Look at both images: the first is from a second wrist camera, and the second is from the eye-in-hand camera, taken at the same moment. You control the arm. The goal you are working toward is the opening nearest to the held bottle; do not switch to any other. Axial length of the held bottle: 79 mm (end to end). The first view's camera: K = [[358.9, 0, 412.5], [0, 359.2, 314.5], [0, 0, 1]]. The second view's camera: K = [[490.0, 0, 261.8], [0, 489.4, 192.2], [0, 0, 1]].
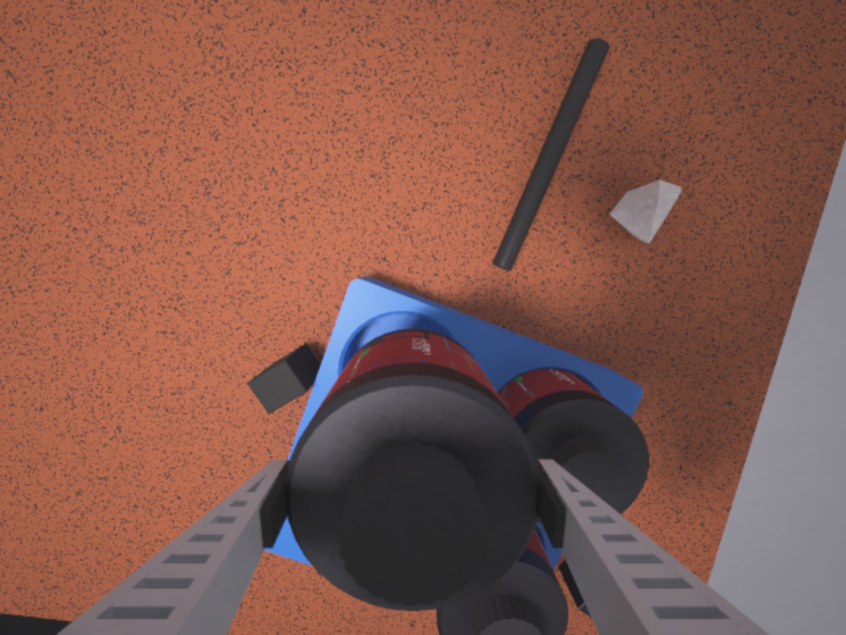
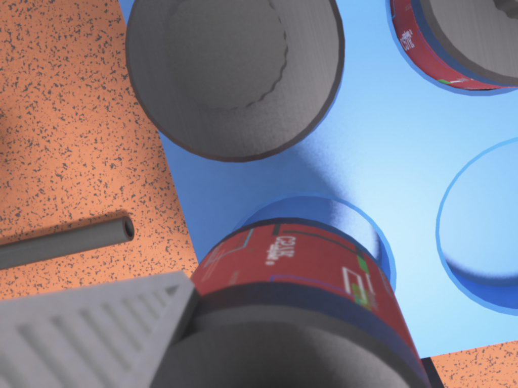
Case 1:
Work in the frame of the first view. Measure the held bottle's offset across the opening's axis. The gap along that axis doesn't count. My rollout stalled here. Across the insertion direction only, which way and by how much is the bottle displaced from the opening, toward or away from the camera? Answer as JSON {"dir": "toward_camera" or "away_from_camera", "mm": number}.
{"dir": "toward_camera", "mm": 2}

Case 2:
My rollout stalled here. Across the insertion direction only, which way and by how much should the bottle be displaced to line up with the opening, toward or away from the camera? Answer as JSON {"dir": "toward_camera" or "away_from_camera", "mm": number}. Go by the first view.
{"dir": "away_from_camera", "mm": 2}

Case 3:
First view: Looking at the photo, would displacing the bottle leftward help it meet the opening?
Yes

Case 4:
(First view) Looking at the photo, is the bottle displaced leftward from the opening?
No
